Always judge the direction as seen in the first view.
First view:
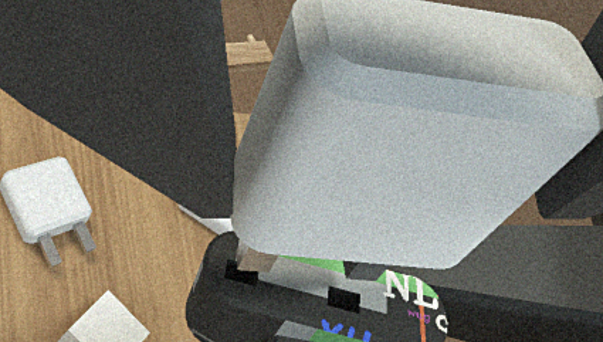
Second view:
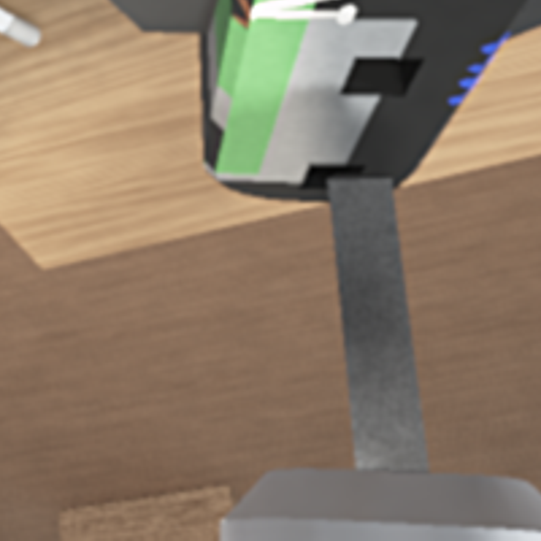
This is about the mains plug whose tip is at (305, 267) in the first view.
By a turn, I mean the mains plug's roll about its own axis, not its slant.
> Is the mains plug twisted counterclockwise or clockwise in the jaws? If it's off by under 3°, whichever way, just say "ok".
Counterclockwise
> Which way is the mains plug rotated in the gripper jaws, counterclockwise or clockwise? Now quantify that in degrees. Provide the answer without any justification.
Counterclockwise, 5°
